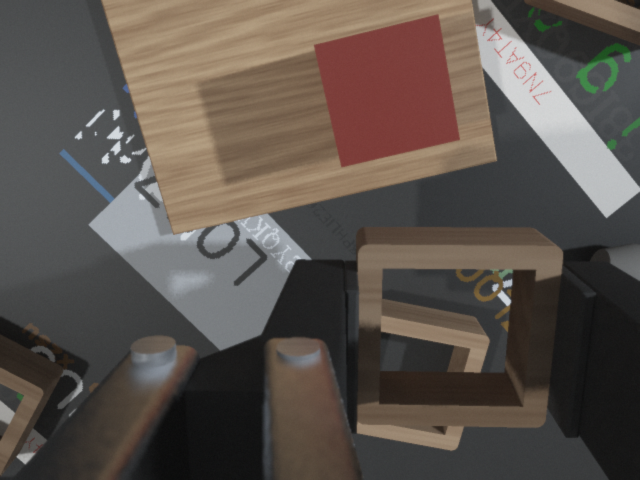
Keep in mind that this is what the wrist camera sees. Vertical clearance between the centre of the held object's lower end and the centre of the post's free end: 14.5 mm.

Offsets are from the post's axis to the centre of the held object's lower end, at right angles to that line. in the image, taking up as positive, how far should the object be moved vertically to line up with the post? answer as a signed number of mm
+38.7 mm
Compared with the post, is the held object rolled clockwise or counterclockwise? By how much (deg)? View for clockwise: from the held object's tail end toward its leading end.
Clockwise, 13 deg
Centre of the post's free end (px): (388, 93)
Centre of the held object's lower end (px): (442, 311)
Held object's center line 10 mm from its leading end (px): (452, 334)
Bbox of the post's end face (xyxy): [313, 14, 460, 167]
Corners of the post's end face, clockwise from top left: (313, 44), (438, 14), (460, 139), (341, 167)
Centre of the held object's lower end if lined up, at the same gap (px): (397, 95)
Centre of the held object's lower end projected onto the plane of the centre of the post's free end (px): (429, 285)
